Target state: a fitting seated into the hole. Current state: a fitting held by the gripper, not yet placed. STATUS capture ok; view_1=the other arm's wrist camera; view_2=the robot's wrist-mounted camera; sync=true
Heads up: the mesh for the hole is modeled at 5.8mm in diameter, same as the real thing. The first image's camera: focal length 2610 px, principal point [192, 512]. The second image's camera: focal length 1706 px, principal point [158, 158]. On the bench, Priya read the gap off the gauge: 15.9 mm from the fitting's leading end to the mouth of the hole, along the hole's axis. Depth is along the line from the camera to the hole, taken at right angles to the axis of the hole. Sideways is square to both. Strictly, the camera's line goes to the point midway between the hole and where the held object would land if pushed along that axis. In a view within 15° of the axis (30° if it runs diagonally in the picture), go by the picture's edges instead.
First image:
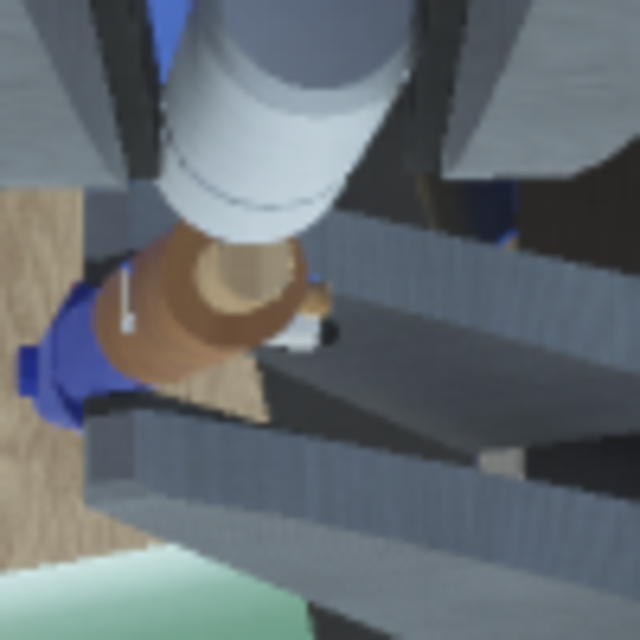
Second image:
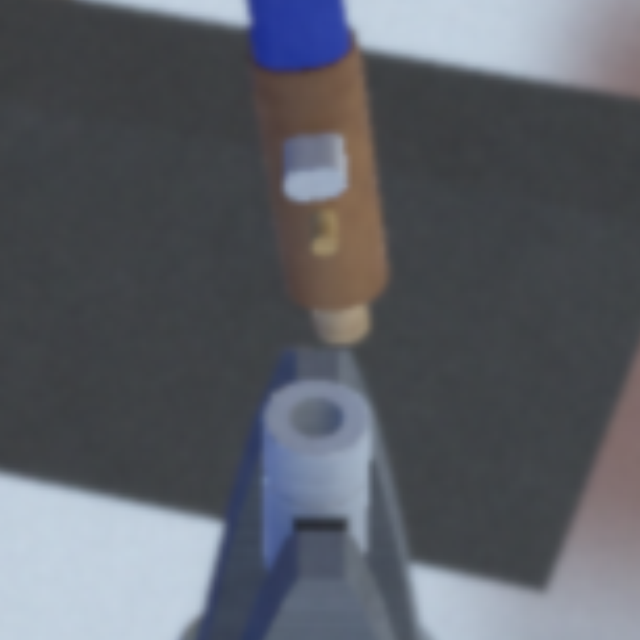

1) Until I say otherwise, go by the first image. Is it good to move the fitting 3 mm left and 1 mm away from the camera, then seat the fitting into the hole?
No. Swing the fitting's rear end 8° right and 4° toward the camera, pivoting on its tip. Then make that move, and push it straight in.
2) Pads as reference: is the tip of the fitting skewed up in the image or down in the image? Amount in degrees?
Down, 7°
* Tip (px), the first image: [254, 262]
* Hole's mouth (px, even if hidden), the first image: [247, 149]
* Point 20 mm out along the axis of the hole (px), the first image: [204, 243]
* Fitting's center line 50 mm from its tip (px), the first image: [117, 344]
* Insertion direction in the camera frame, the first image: [0.12, -0.17, -0.98]
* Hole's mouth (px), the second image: [316, 417]
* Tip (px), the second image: [342, 327]
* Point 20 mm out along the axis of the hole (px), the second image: [318, 278]
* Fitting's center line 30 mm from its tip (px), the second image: [305, 67]
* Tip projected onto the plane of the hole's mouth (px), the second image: [339, 436]
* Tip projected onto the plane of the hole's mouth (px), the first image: [294, 189]
